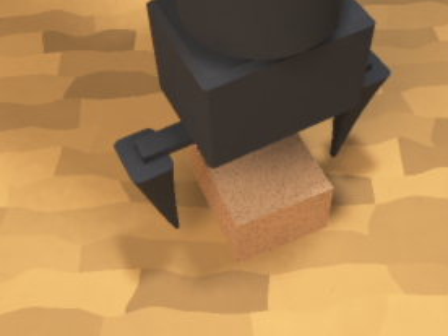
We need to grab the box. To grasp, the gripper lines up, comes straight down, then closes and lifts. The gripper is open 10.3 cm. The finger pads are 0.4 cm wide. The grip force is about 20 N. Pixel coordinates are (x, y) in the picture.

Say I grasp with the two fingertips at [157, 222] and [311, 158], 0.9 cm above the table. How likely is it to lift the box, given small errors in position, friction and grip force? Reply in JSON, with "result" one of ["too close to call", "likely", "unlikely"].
{"result": "likely"}
